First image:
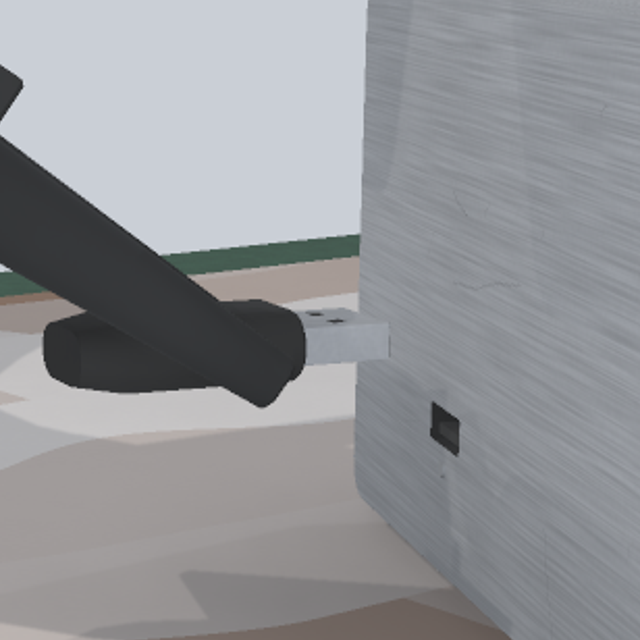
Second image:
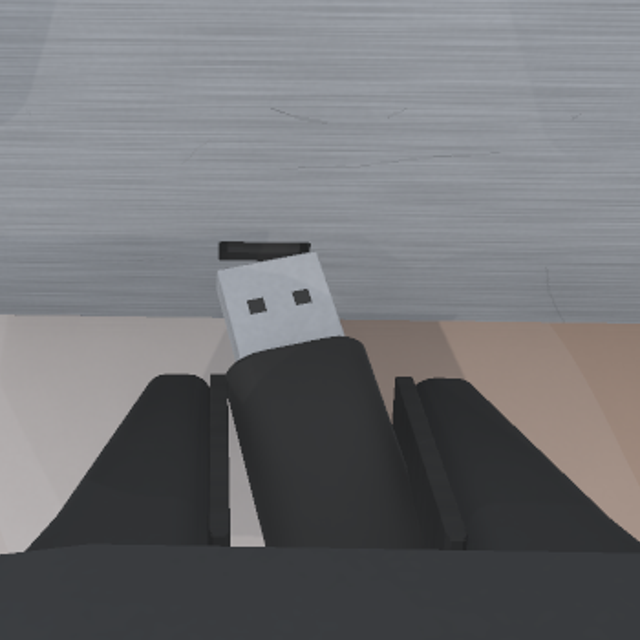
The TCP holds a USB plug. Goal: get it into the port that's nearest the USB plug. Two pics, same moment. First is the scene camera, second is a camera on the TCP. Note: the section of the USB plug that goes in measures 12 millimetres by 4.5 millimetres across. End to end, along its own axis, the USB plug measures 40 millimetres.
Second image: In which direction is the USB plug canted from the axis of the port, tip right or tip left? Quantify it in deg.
13 degrees left
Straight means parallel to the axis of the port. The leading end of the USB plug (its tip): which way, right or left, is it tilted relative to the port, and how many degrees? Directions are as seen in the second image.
Left, 13°
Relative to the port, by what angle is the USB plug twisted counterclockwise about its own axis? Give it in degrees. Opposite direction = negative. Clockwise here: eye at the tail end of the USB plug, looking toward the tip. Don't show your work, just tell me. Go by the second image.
0
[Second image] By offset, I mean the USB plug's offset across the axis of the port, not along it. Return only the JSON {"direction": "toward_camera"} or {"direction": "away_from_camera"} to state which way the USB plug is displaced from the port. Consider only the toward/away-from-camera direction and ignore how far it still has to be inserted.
{"direction": "toward_camera"}
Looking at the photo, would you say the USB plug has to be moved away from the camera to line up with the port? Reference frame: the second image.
Yes
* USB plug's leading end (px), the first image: x=367, y=333
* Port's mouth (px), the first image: x=444, y=428
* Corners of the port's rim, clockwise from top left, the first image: x=431, y=400, x=460, y=420, x=458, y=458, x=430, y=436
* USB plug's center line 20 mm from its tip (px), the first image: x=217, y=343
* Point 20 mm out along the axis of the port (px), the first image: x=286, y=433
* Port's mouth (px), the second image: x=264, y=251
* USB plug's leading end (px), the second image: x=265, y=269
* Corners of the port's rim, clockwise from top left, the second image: x=218, y=241, x=311, y=242, x=308, y=261, x=218, y=260
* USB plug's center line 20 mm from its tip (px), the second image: x=313, y=427
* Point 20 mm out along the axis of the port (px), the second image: x=267, y=391
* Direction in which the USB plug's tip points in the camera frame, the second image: [-0.21, -0.77, 0.60]
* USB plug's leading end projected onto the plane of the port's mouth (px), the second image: x=263, y=199
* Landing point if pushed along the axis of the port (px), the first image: x=447, y=331
